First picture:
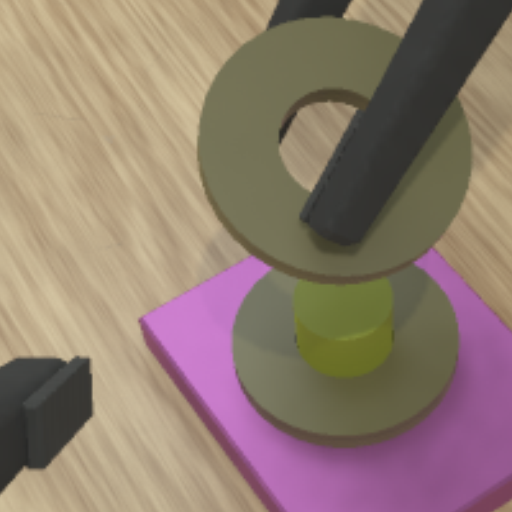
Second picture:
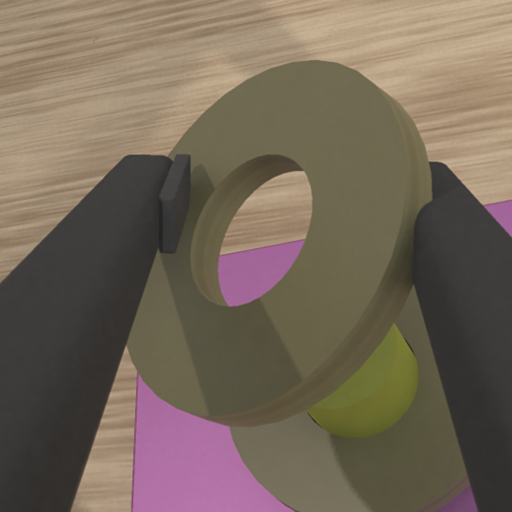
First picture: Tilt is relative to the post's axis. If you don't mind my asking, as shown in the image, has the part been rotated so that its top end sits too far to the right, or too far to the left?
Its top end sits 11° too far to the right.

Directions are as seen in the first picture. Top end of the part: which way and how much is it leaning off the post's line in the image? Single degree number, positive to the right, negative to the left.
11°

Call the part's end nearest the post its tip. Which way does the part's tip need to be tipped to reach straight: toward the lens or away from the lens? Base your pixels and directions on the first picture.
Toward the lens, by 19°.

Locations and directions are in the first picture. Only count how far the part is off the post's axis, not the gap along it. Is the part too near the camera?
No
